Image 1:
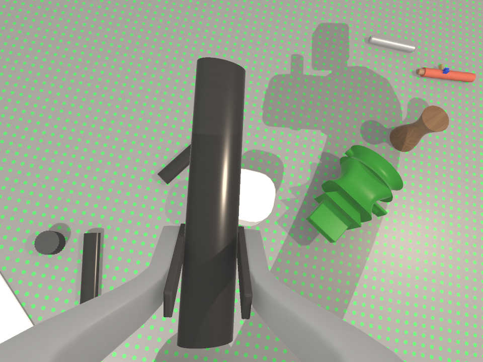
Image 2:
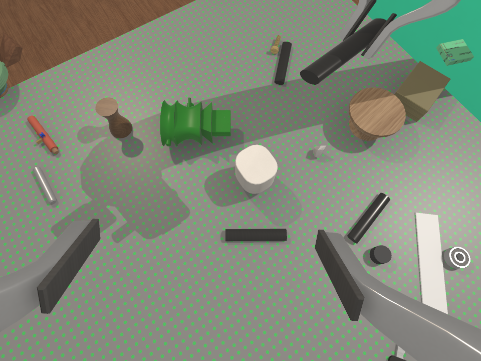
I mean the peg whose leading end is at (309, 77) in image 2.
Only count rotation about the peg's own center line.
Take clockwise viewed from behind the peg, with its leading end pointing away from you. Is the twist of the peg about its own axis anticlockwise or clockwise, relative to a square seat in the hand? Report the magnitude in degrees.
clockwise, 22 degrees
